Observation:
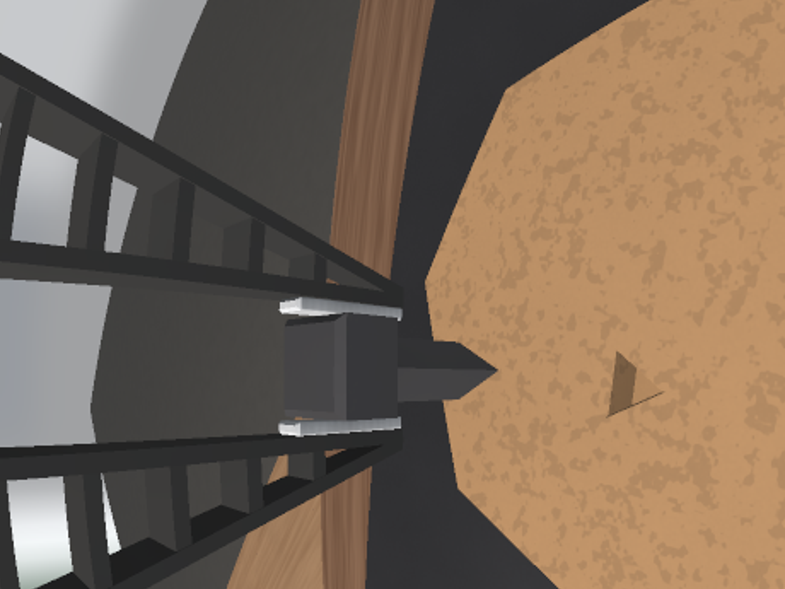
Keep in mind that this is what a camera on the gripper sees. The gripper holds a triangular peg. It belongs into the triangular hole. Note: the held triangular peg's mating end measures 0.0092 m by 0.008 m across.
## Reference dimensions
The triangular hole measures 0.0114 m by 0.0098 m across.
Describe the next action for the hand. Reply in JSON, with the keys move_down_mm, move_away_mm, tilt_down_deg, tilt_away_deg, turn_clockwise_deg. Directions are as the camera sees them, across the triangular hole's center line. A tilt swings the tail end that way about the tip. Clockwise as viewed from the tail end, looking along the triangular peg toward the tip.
{"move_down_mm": 1.9, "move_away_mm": -15.6, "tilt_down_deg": 0, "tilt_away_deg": 6, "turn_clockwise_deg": 8}
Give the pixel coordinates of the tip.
[472, 370]
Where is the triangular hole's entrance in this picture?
[627, 385]
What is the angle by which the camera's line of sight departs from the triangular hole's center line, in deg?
31
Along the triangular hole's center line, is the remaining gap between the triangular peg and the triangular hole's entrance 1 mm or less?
no
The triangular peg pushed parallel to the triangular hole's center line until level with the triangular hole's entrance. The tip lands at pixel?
[554, 373]
